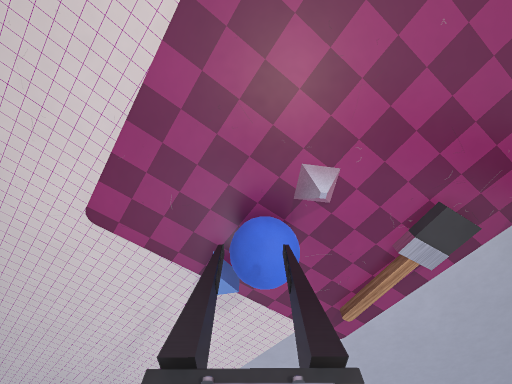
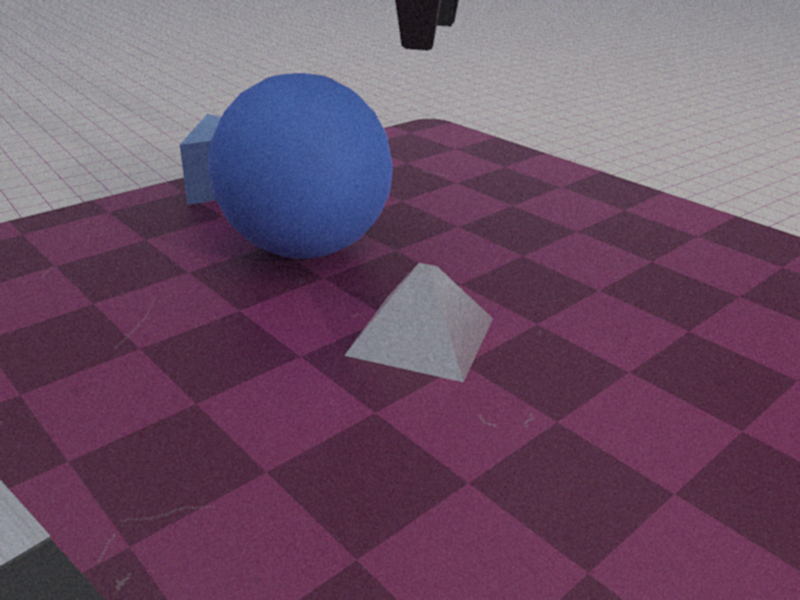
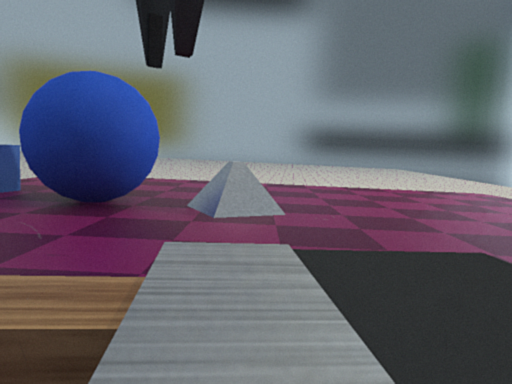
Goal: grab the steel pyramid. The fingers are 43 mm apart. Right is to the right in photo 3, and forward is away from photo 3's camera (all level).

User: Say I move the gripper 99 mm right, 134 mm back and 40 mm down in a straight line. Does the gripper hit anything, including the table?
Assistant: No.
